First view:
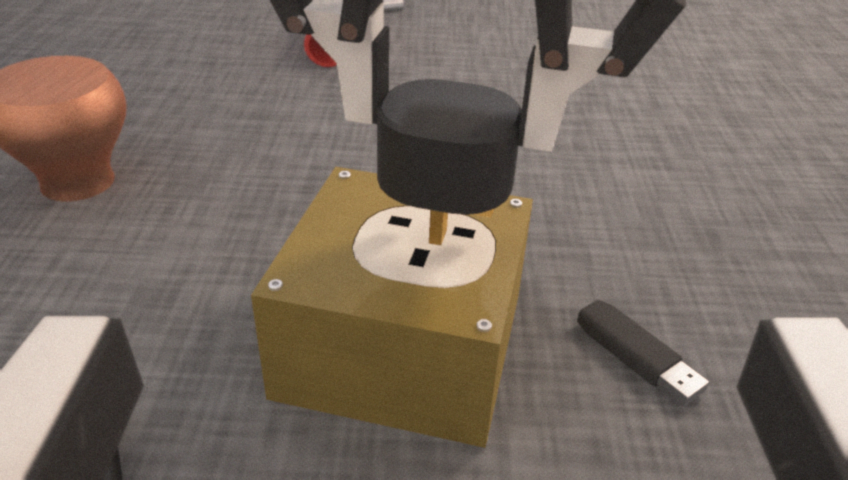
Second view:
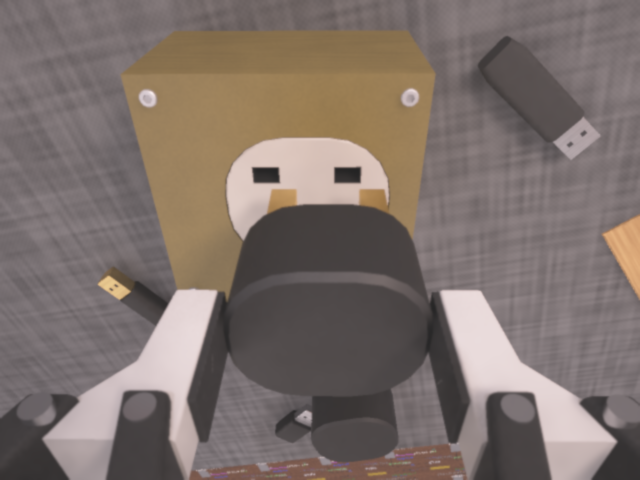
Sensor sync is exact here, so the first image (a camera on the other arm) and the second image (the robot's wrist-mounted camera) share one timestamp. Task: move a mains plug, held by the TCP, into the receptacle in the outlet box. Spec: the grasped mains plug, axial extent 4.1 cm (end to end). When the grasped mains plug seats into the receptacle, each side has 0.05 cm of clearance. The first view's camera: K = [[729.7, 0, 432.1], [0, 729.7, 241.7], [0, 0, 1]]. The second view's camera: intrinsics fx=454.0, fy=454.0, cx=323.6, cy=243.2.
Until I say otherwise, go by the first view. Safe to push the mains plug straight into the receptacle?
No. Shift the mains plug 5.5 mm left and 1.8 mm farther from the camera. Then slide it straight in.
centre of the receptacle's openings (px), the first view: x=424, y=243
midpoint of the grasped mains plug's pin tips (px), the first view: x=443, y=224
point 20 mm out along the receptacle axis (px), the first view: x=427, y=192
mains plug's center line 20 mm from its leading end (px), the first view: x=446, y=170
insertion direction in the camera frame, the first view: [-0.04, 0.79, 0.61]
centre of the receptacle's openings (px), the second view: x=307, y=205
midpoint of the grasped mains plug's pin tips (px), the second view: x=327, y=225
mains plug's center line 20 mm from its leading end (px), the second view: x=328, y=274
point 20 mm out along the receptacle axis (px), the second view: x=304, y=248
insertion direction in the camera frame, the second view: [0.01, -0.60, 0.80]
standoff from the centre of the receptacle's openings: 9.4 mm
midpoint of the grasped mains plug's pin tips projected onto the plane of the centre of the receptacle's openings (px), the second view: x=327, y=207
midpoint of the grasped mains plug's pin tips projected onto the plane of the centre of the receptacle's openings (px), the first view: x=441, y=247
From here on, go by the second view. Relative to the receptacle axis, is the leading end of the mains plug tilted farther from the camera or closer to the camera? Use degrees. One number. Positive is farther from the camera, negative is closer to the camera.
0
